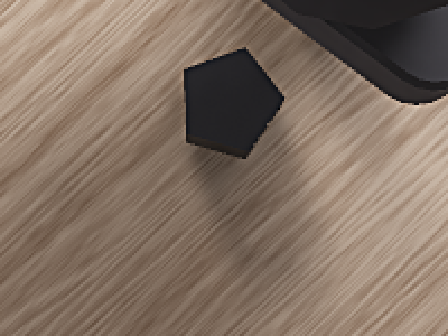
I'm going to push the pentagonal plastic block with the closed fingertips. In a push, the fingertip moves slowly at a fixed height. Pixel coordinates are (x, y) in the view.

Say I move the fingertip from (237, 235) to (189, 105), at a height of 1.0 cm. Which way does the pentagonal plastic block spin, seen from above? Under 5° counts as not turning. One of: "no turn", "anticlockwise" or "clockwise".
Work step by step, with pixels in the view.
In the view, it goes mostly up.
The center of mass is at (228, 105).
The push's line passes left of the center of mass.
Pushing up, left of the center of mass, turns it clockwise.
Answer: clockwise
